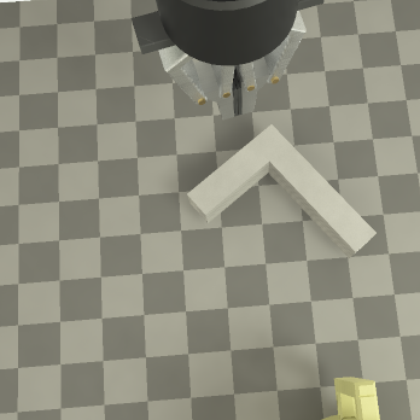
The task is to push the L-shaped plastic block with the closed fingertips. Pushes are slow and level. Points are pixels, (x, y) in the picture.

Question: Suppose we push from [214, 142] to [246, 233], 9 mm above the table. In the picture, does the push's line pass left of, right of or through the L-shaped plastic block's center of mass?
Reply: Left of it

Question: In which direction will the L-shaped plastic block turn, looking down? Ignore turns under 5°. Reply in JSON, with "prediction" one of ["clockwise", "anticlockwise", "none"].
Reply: {"prediction": "anticlockwise"}
